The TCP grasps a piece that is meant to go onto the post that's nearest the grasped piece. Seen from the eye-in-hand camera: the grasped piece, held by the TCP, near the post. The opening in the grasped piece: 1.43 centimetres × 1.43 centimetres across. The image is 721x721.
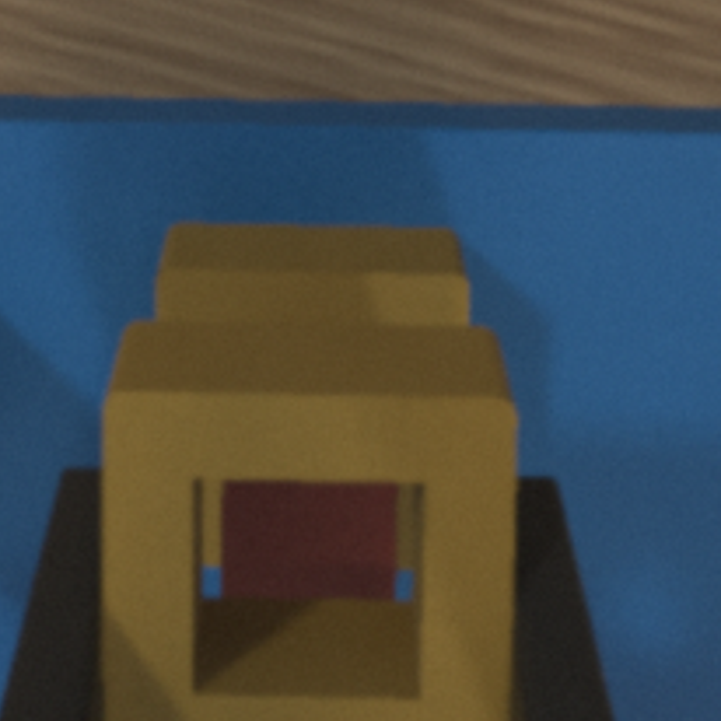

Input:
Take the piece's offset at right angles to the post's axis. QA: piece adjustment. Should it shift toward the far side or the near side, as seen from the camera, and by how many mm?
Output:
Far side, 5.6 mm
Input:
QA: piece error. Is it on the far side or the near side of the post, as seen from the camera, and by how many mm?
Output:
Near side, 5.6 mm
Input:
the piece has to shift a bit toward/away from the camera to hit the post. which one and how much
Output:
away, 5.6 mm
